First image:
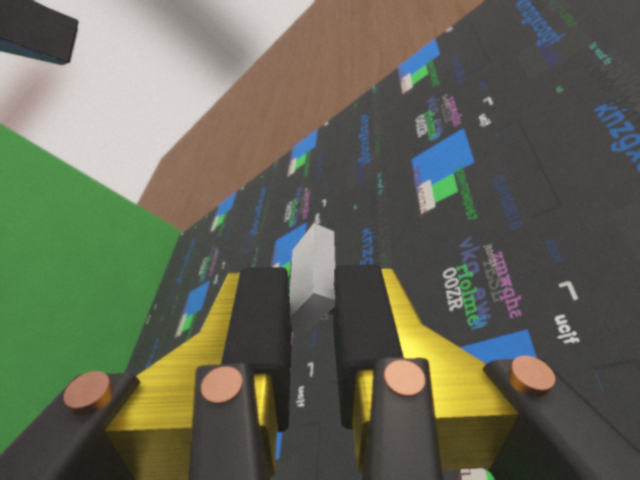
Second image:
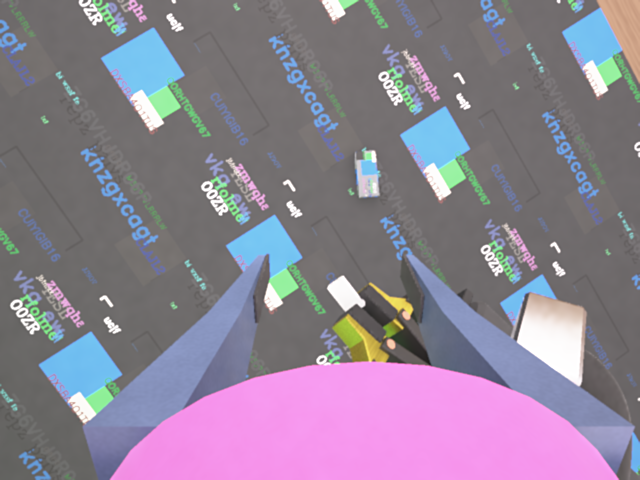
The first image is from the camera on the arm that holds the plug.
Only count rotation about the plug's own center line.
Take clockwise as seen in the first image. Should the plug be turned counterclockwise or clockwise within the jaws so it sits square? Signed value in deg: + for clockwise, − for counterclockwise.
-30
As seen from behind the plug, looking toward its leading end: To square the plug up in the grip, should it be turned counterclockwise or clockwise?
counterclockwise
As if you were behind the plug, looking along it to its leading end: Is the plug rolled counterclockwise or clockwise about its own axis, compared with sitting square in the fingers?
clockwise
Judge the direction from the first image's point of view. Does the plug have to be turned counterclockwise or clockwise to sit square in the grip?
counterclockwise
